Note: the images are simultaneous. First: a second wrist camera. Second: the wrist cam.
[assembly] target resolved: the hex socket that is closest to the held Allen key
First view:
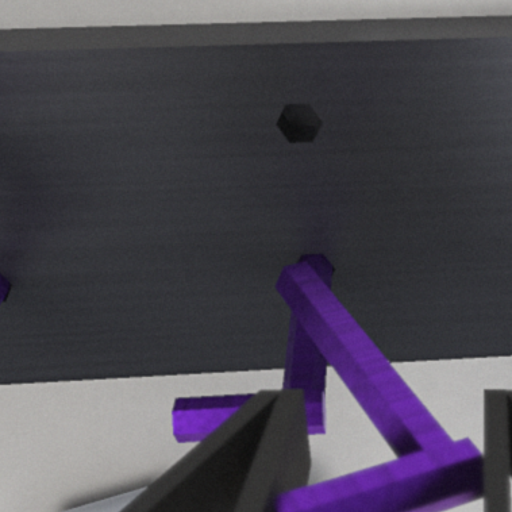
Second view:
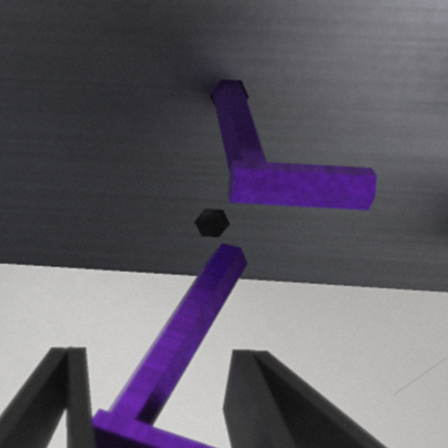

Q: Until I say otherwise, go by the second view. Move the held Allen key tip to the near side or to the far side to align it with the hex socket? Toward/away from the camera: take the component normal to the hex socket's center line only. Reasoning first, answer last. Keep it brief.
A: The second view: tip at (230, 258), hex socket at (212, 223)
The first view: tip at (296, 280), hex socket at (299, 123)
Let g be the gap along the axis, d the offset away from the second view's camera, and s the offset to the right in the second view
s ≈ 1.4 mm
In the second view it looks 4.1 mm out along the axis: 0.44 g + 0.9 d - 0.01 s = 4.1
In the first view it looks 13.7 mm out along the axis: 0.36 g - 0.82 d + 0.45 s = 13.7
Solving: g = 22.1 mm, d = -6.2 mm
Answer: far side
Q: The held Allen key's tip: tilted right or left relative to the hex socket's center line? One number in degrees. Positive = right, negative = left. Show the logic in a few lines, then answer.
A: Tip at (230, 258)
30 mm back along its center line: (125, 426)
If it were straight, that would be at (262, 439)
The difference has a component of 134.4 px left
At about 12.5 px/mm, that's 134.4 / 12.5 = 10.8 mm
Its back end leans asin(10.8 / 30) = 21° that way, so its tip points right
Answer: 21
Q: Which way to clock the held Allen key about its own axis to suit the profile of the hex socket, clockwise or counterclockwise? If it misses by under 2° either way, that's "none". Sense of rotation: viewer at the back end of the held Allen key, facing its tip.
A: none
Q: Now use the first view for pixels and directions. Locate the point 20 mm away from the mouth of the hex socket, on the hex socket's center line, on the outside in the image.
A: (287, 204)
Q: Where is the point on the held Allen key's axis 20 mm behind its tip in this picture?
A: (379, 388)
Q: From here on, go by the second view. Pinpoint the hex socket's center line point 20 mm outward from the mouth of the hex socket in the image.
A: (223, 299)
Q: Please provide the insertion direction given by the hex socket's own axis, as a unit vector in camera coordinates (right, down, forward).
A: [0.11, -0.53, 0.84]
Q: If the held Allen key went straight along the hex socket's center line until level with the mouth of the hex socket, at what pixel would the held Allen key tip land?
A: (216, 178)
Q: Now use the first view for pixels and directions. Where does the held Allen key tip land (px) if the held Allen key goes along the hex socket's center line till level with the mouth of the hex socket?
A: (307, 180)
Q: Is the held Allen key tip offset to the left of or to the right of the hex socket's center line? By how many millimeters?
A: 1.6 mm right
